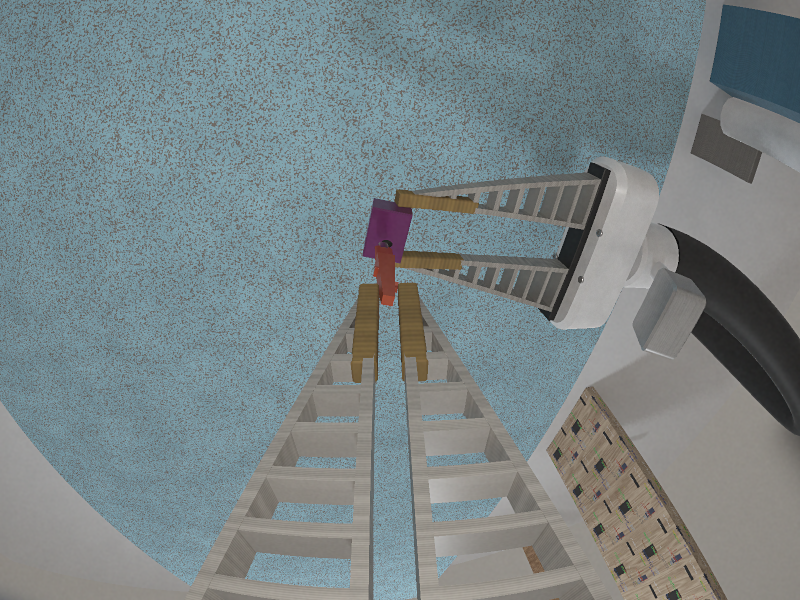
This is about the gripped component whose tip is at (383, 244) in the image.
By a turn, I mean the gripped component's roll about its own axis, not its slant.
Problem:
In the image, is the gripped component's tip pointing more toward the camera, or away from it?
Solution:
Away
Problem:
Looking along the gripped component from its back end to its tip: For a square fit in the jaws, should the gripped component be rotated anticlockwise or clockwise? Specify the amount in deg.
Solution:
13.2° anticlockwise
